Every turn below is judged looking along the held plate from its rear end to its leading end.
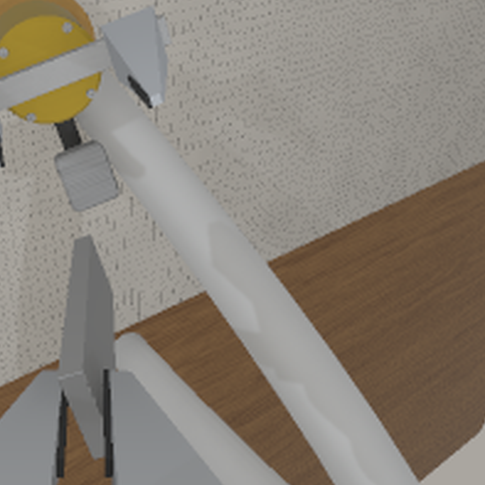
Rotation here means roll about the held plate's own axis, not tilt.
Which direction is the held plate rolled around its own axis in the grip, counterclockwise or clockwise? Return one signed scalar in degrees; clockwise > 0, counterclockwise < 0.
-21
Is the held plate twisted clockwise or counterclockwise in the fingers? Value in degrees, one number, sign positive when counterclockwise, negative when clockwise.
21
